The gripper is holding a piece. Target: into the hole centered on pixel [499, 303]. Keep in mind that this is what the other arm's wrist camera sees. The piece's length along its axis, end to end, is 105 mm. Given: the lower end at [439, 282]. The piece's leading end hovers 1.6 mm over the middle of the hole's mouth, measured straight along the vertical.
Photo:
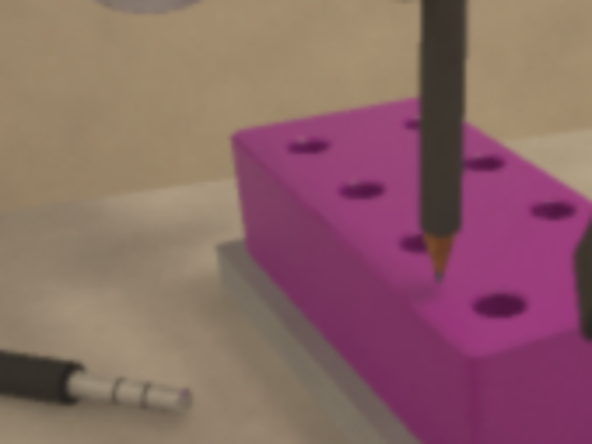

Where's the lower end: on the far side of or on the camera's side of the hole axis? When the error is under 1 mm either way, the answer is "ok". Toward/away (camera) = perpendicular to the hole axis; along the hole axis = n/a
far side
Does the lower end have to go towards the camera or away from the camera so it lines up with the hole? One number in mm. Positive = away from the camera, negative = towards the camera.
-7
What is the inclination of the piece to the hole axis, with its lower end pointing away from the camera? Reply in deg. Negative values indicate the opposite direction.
4.9
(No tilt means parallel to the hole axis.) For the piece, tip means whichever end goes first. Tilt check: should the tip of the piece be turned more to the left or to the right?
right
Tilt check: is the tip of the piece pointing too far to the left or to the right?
left
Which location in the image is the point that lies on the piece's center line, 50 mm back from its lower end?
[443, 43]
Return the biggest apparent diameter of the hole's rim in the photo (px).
54 px
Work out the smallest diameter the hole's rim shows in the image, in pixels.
26 px
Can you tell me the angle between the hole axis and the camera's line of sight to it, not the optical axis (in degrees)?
61.1°
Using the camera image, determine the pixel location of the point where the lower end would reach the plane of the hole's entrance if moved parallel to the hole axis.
[439, 289]
